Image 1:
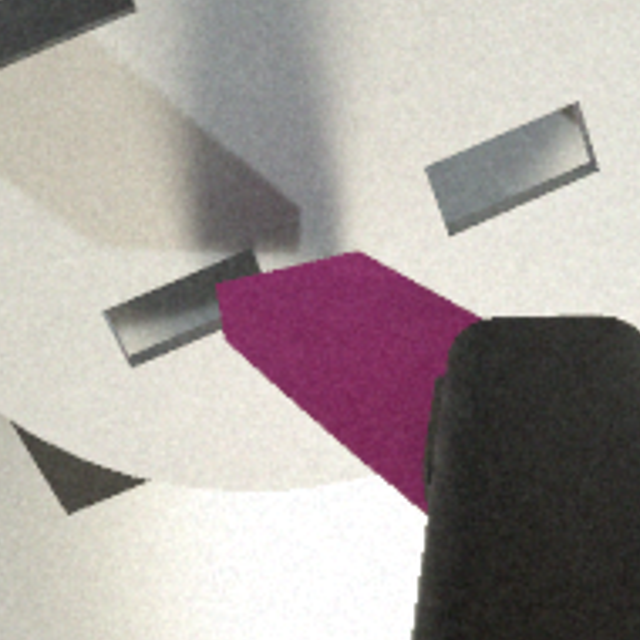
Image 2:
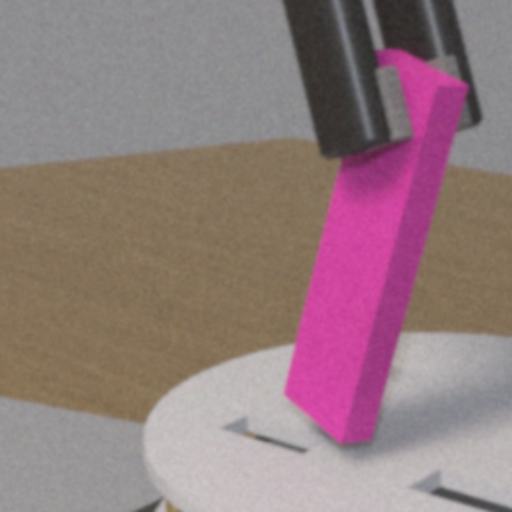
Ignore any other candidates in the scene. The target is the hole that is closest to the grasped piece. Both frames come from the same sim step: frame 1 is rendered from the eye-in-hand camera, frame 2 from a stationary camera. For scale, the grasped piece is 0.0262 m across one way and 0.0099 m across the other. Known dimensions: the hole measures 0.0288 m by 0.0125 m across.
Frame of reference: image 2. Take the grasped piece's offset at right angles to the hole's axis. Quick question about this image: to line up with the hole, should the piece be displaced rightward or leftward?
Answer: It should be displaced leftward.
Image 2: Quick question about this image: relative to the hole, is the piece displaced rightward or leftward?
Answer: It's displaced rightward.
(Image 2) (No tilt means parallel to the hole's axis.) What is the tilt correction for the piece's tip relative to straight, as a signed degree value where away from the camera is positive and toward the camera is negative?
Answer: -5°
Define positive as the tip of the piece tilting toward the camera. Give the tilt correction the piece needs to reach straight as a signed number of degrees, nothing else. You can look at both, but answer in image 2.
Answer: 5
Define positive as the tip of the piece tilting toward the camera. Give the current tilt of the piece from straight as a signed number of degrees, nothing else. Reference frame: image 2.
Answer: -5
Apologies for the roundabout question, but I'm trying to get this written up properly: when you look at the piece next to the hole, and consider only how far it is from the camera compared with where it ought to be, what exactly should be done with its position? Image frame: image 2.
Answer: Move it farther from the camera
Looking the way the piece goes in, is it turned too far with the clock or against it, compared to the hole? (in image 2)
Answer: With it
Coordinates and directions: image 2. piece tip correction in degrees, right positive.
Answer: 14
